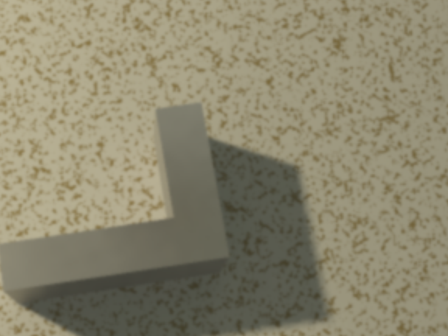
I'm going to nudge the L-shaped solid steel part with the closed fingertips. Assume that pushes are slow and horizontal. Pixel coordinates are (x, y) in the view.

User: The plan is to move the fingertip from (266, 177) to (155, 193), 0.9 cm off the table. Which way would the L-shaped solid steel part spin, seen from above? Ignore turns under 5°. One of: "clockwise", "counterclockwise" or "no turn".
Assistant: counterclockwise

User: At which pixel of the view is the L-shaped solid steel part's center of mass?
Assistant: (138, 229)

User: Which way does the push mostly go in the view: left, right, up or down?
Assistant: left
